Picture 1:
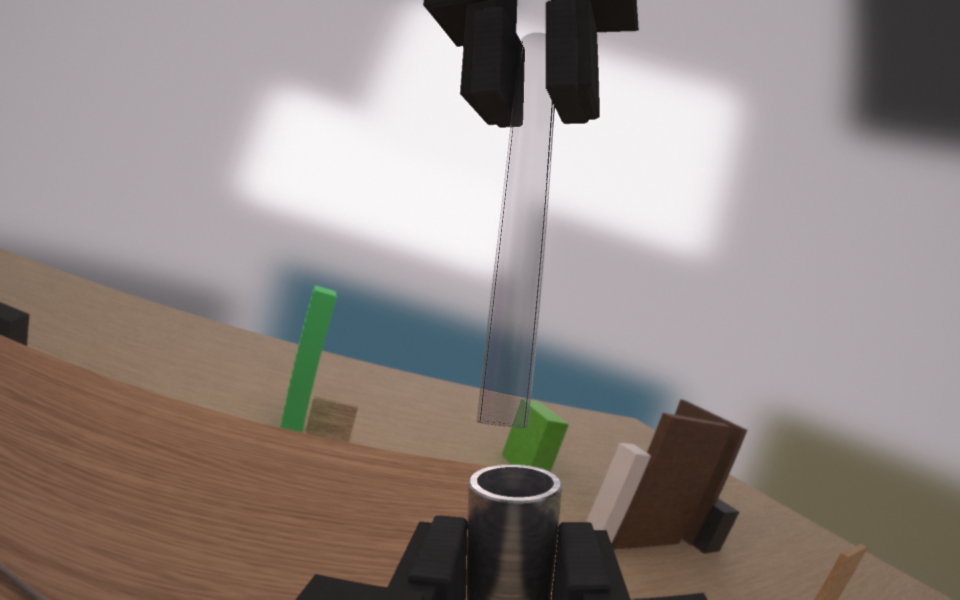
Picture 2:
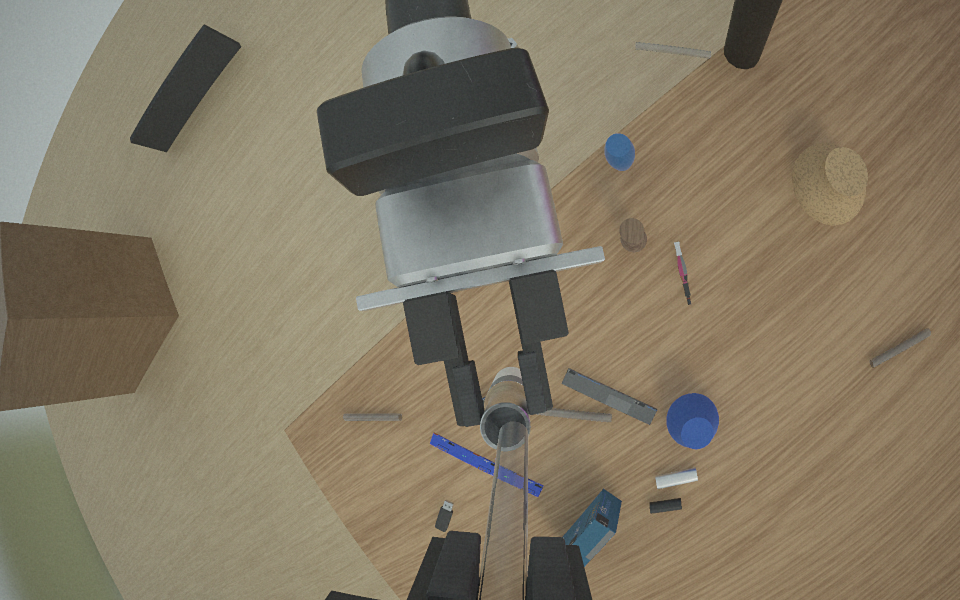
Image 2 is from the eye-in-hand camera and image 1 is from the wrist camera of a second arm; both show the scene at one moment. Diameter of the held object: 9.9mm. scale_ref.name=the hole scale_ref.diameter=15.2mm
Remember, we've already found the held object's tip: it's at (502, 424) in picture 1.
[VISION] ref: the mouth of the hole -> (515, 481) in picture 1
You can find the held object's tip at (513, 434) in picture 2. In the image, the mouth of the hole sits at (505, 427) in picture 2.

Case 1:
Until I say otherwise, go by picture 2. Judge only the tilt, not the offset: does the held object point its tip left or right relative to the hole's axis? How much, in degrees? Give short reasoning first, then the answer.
Tip at (513, 434)
50 mm back along its center line: (507, 524)
If it were straight, that would be at (511, 481)
The difference has a component of 3.5 px left
At about 4.22 px/mm, that's 3.5 / 4.22 = 0.8 mm
Its rear end leans asin(0.8 / 50) = 1° that way, so its tip points right
Final answer: 1 deg right

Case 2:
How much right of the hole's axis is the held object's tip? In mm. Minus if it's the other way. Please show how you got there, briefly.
Tip at (513, 434), hole at (505, 427)
Gap along the axis ≈ 11.6 mm
Pushed straight in, it lands at (513, 427)
Its miss has a component of 8.6 px right
Scale that way ≈ 2.76 px/mm
Offset = 8.6 / 2.76 = 3.1 mm
Final answer: 3.1

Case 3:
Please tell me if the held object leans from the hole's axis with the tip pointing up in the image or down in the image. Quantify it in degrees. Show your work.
Tip at (513, 434)
50 mm back along its center line: (507, 524)
If it were straight, that would be at (511, 481)
The difference has a component of 44.8 px down in the image
At about 3.8 px/mm, that's 44.8 / 3.8 = 11.8 mm
Its rear end leans asin(11.8 / 50) = 14° that way, so its tip points up in the image
Final answer: 14 deg up
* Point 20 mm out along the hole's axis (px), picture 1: (519, 383)
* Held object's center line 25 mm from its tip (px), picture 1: (515, 297)
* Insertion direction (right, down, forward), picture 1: [-0.03, 1.00, 0.03]
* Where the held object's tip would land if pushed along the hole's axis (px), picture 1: (499, 479)

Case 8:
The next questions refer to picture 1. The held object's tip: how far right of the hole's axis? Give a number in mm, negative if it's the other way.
-3.1

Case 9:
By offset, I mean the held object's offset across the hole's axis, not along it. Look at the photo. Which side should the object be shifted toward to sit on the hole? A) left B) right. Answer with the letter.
B
